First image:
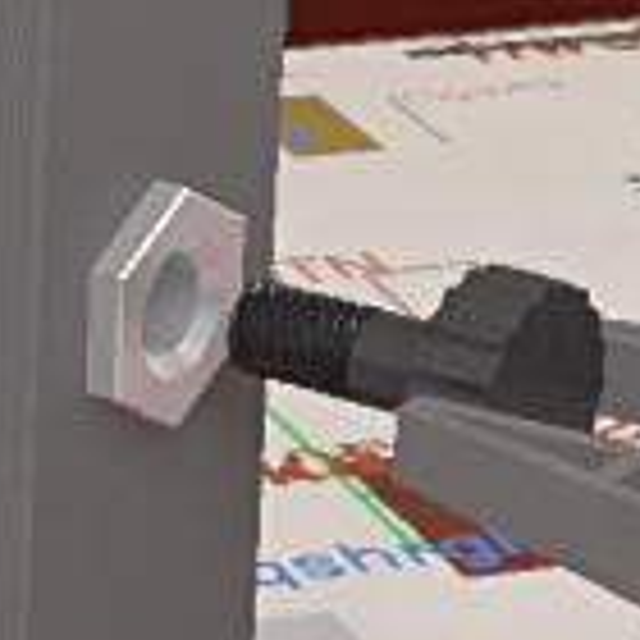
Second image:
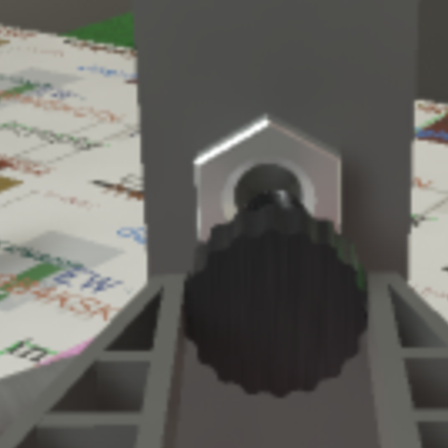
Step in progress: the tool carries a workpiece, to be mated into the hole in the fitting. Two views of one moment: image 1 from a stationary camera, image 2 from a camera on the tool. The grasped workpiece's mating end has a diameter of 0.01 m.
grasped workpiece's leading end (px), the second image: [275, 219]
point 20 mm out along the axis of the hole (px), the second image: [268, 251]
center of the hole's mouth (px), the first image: [182, 309]
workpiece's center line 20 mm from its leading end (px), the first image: [423, 371]
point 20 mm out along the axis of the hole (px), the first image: [352, 355]
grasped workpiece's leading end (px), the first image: [251, 324]
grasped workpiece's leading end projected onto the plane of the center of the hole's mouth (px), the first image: [188, 307]

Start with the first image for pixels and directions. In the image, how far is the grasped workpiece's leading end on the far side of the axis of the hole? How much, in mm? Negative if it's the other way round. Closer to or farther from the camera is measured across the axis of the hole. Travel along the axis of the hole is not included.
1

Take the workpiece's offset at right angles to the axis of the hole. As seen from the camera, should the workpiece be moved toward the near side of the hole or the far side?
near
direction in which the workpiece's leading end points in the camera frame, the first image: [-0.85, -0.20, 0.48]
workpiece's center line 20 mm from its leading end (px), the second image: [275, 272]
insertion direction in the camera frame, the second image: [0.01, -0.46, 0.89]
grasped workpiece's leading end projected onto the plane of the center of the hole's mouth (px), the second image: [274, 201]
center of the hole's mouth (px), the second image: [268, 200]

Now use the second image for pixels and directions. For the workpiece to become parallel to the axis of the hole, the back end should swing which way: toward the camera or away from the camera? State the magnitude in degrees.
0°
